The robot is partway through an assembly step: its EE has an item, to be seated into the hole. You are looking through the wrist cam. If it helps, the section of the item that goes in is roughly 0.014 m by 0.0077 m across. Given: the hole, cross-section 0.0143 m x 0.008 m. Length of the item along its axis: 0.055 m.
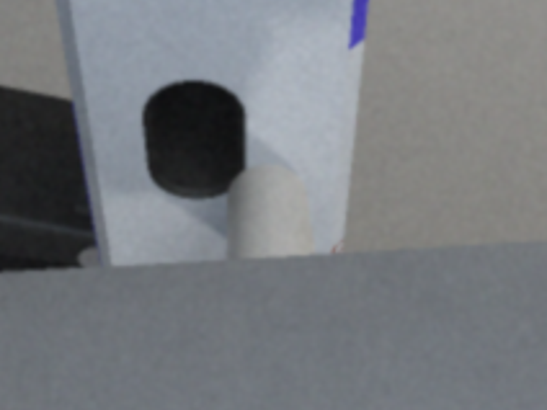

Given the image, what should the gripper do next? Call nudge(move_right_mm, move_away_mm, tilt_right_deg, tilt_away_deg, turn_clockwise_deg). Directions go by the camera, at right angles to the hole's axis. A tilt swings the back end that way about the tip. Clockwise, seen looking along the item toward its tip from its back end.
nudge(-7.0, -9.1, 0, 16, 3)

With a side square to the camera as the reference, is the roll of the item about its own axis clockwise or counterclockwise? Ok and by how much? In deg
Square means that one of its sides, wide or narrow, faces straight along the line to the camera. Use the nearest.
0°

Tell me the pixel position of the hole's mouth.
(195, 143)

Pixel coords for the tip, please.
(268, 222)

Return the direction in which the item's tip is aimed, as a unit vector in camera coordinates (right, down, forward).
[-0.06, -0.37, 0.93]

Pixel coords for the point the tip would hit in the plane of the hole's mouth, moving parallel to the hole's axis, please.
(267, 207)

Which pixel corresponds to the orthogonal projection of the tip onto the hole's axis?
(195, 158)
